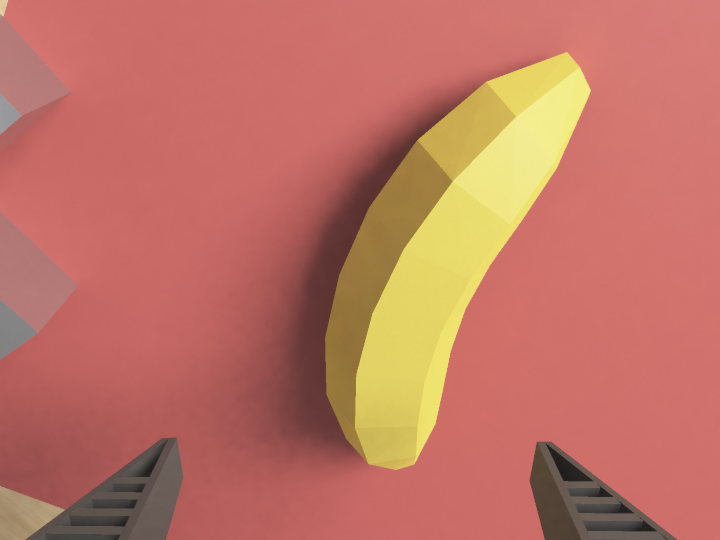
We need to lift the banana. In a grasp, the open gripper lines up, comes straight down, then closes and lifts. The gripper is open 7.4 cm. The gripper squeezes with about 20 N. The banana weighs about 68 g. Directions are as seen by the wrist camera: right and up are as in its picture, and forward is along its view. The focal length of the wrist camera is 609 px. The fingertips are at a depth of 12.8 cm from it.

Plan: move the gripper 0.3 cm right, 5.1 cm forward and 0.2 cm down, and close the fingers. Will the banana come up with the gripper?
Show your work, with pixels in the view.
Open fingertips: (243, 411) and (495, 413)
Their height above the table: 1.0 cm
Way in: clear.
The fingers overlap it by 1.7 cm from their tips.
Width at the pads: 3.0 cm
Once gripped, the pads press on it about 10° from head-on.
Weight: about 68 g
Center of mass: (420, 294), 4.3 cm horizontally from the middle of where it's gripped
The pads can hold that.
Answer: Yes.
